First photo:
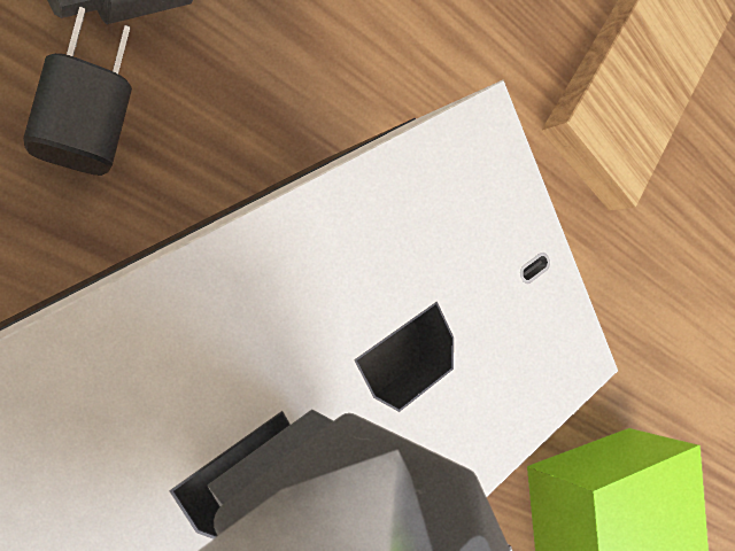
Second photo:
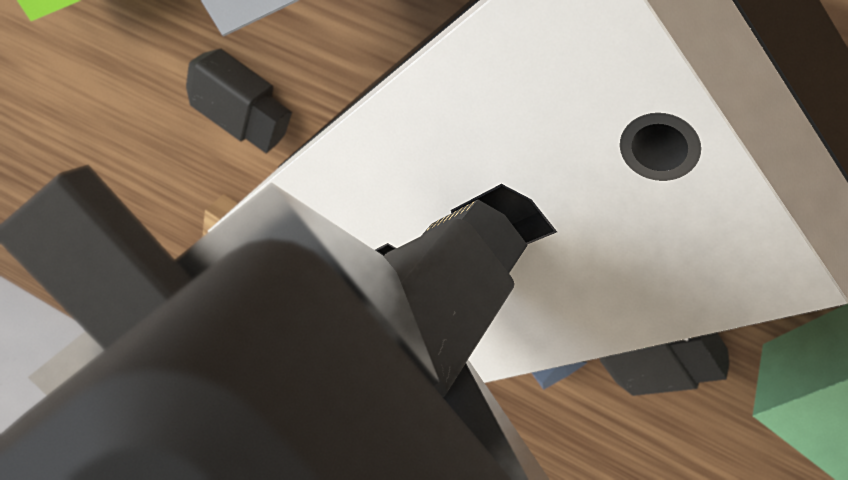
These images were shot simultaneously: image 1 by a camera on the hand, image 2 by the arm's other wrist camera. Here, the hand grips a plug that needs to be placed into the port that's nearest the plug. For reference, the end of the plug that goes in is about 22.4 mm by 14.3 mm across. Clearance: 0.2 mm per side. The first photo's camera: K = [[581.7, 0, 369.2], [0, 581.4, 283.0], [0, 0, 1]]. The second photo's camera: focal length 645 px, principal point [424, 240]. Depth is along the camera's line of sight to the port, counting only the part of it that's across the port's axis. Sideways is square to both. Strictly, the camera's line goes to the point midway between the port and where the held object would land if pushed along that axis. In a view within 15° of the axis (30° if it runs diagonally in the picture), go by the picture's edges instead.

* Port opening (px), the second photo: [496, 223]
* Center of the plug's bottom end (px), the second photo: [473, 235]
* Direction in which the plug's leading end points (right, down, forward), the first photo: [-0.51, -0.04, 0.86]
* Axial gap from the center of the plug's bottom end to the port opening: 3.3 mm
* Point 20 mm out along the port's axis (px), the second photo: [459, 280]
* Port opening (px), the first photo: [248, 482]
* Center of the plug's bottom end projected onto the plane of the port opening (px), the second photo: [479, 226]
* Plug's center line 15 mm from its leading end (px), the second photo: [442, 275]
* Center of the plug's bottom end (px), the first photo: [279, 475]
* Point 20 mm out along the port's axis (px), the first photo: [288, 520]
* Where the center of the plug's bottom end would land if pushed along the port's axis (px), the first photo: [272, 470]
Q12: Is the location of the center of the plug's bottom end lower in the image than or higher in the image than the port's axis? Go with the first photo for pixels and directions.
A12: Higher
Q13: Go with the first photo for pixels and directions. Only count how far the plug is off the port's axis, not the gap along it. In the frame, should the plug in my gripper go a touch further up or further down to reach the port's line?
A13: down
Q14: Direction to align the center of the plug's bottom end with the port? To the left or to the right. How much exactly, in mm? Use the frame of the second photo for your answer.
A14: 2.8 mm right
